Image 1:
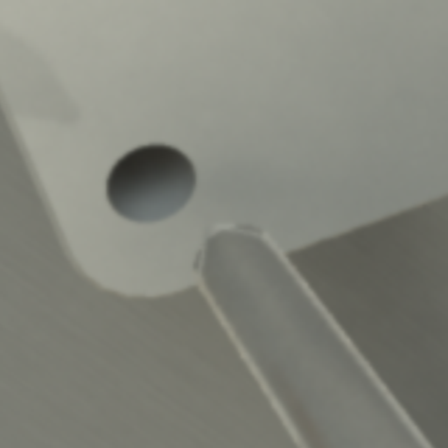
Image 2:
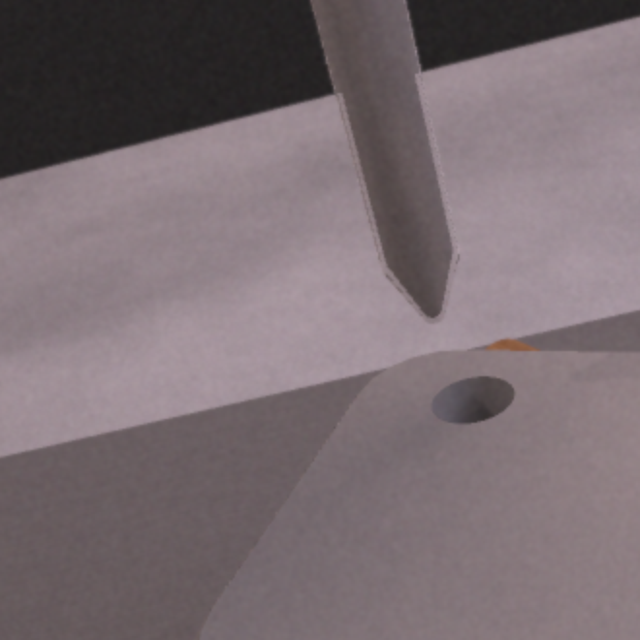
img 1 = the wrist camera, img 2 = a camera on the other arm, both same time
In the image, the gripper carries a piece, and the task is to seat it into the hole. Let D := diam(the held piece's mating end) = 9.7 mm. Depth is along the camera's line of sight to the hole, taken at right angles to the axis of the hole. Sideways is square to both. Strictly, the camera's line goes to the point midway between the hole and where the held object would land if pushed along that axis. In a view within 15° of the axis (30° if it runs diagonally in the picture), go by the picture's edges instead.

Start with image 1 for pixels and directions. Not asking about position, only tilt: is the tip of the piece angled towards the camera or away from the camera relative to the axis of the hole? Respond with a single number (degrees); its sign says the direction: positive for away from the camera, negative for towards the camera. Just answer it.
+2

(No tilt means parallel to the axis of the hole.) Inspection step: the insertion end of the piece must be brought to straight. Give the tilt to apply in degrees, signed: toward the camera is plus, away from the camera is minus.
2°

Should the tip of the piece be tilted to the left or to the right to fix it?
The tip should be tilted to the right.

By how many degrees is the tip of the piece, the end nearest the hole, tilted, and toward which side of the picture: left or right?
6° to the left
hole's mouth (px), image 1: (150, 184)
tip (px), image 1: (214, 232)
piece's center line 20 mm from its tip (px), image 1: (266, 308)
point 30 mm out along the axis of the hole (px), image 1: (192, 305)
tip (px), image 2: (434, 317)
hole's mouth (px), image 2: (473, 399)
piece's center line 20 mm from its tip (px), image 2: (401, 179)
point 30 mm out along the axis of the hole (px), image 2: (430, 197)
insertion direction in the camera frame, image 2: [0.11, 0.86, 0.50]
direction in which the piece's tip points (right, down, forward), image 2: [0.10, 0.80, 0.59]
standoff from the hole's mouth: 15.7 mm
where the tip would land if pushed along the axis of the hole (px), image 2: (456, 420)
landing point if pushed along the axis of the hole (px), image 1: (190, 173)

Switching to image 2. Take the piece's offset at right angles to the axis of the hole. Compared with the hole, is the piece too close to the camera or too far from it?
Too close

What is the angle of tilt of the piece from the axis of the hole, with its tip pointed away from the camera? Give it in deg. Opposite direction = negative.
+6

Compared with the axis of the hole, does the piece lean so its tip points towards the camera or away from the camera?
away
